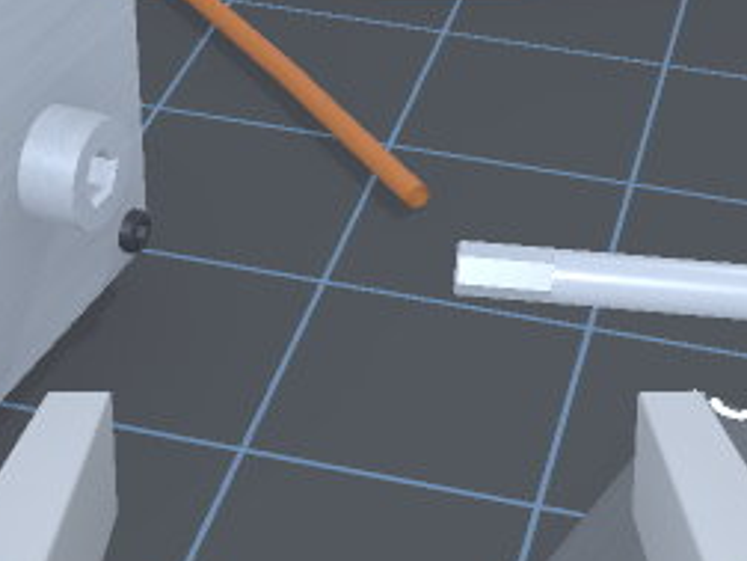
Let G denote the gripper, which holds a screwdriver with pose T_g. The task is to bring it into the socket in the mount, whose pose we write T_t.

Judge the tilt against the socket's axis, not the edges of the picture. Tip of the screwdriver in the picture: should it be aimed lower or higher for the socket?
higher
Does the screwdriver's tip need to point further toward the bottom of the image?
No
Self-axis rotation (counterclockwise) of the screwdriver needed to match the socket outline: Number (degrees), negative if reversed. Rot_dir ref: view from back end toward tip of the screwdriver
0.0
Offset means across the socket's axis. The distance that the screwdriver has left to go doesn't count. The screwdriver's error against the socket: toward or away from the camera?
Toward
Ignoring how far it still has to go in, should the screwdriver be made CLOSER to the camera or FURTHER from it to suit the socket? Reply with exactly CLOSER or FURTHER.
FURTHER
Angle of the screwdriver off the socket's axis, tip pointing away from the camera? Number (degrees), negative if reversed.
-15.5
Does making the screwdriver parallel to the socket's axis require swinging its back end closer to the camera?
yes
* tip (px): [455, 267]
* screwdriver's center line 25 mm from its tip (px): [696, 287]
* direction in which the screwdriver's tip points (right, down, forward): [-1.00, -0.09, 0.03]
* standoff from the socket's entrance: 43 mm
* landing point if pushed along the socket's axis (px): [94, 172]
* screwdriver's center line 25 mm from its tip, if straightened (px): [687, 328]
